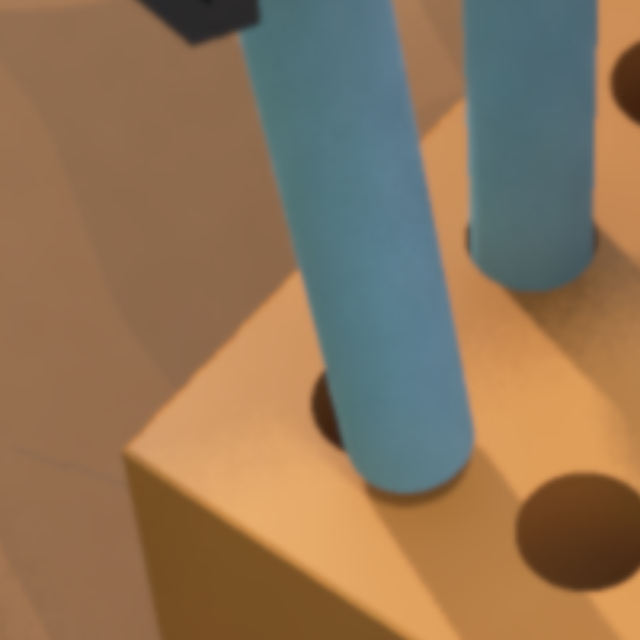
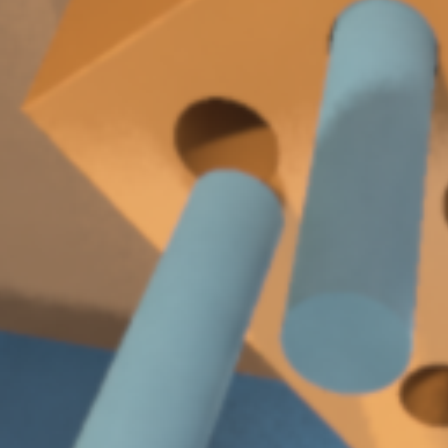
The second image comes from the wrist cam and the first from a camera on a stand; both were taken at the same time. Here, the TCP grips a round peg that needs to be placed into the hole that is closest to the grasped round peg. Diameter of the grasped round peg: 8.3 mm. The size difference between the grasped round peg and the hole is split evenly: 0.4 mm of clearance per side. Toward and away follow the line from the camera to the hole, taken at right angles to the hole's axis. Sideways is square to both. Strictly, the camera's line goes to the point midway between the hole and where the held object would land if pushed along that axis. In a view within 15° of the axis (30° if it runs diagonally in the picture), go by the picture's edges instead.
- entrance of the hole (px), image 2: (227, 146)
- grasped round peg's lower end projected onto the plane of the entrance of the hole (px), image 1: (411, 458)
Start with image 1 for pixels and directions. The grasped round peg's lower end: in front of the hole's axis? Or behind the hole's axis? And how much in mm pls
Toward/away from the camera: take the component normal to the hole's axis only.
in front, 4.6 mm
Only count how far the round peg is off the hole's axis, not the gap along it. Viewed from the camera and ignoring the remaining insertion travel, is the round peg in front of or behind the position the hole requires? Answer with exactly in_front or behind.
in_front
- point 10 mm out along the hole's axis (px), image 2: (209, 214)
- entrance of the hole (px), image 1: (379, 401)
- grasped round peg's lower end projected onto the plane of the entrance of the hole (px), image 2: (241, 196)
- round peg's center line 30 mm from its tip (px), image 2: (145, 441)
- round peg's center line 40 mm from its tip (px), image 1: (317, 26)
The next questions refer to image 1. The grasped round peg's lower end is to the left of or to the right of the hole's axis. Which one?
right
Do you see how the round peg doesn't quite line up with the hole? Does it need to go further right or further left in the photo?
It needs to go further left.
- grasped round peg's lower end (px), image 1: (410, 437)
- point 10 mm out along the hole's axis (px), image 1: (372, 312)
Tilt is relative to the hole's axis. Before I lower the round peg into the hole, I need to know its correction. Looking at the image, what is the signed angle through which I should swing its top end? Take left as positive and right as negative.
-5.0°
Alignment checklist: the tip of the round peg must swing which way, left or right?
left
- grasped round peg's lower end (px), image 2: (237, 213)
